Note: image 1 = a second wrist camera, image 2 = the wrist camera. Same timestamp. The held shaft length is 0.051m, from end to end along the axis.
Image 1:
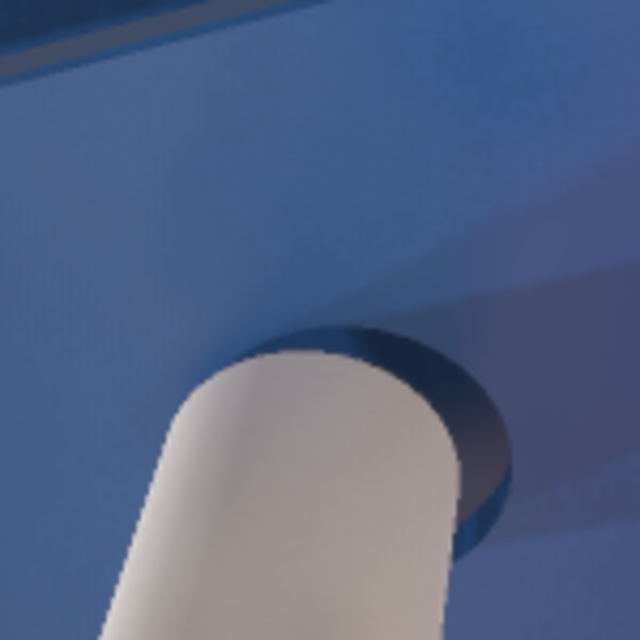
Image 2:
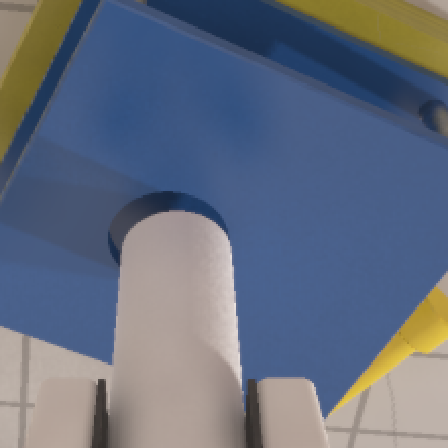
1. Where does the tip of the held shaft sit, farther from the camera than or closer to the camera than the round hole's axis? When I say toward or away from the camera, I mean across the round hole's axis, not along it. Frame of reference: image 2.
Farther
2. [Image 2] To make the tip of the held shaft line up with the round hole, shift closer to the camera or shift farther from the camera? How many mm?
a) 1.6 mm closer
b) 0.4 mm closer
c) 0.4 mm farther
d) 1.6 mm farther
a
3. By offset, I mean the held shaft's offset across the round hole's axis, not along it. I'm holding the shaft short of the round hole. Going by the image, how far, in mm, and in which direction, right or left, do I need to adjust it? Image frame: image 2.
1.3 mm, left
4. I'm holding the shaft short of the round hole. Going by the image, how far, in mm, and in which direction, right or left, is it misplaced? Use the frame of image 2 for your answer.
1.3 mm, right
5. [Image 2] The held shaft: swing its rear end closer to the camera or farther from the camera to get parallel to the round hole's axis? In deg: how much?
0°
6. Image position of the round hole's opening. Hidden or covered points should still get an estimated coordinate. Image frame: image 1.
(350, 460)
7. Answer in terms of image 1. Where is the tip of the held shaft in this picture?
(311, 473)
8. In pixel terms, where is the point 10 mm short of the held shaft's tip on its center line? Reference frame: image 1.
(278, 622)
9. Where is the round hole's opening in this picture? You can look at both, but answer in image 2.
(168, 240)
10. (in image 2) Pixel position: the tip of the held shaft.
(176, 254)
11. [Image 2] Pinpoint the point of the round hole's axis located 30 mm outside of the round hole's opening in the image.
(164, 415)
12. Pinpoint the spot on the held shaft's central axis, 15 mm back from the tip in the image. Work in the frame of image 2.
(176, 333)
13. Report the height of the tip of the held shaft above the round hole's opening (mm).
1.3
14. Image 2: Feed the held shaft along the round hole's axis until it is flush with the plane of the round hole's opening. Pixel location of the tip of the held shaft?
(176, 248)
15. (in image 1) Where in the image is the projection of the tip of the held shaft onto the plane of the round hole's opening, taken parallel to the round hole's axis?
(315, 456)
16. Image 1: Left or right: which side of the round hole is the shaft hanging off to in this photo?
left
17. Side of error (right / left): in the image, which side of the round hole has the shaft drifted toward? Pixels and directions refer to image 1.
Left
